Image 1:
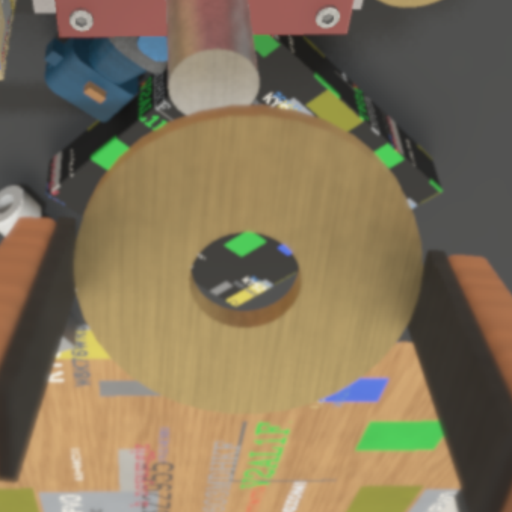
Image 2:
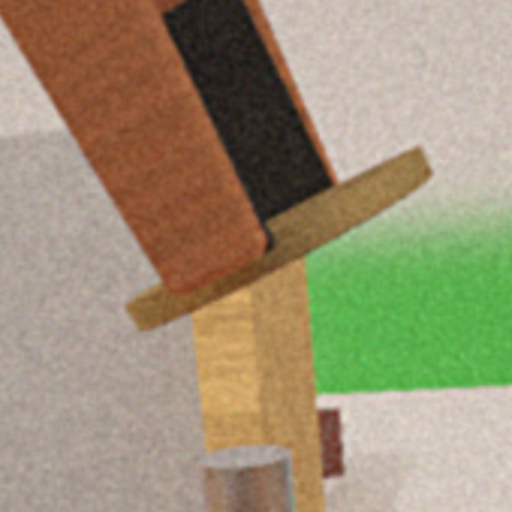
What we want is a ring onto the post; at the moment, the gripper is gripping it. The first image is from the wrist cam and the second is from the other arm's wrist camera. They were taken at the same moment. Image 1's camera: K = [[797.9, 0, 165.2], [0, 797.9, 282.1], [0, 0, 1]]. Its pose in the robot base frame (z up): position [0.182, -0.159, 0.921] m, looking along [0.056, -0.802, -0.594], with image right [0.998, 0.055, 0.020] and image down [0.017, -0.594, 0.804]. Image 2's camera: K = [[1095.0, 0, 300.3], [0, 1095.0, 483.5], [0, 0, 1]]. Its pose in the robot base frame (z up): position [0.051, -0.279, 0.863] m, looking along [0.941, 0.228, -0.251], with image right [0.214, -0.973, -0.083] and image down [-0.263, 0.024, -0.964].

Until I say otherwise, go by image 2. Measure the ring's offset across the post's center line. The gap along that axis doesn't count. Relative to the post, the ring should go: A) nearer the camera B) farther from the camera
A
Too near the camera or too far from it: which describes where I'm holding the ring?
Too far from it.
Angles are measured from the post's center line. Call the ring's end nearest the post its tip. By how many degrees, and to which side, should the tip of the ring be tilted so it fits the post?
22.7° to the left
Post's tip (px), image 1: (213, 86)
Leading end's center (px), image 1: (244, 265)
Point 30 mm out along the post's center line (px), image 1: (227, 245)
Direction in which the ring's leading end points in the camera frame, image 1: [0.07, -0.52, 0.85]
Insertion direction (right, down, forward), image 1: [-0.02, -0.80, 0.59]
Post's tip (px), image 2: (243, 456)
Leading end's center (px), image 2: (284, 253)
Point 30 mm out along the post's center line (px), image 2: (222, 238)
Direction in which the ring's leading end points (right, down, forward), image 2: [0.46, 0.85, 0.25]
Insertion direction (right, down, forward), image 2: [0.08, 0.96, 0.25]
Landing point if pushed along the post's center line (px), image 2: (301, 449)
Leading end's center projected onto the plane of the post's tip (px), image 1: (230, 125)
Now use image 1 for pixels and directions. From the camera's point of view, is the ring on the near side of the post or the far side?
The far side.
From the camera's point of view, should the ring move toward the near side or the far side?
Toward the near side.
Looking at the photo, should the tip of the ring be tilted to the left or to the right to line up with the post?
To the left.
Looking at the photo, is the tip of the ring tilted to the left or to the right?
To the right.
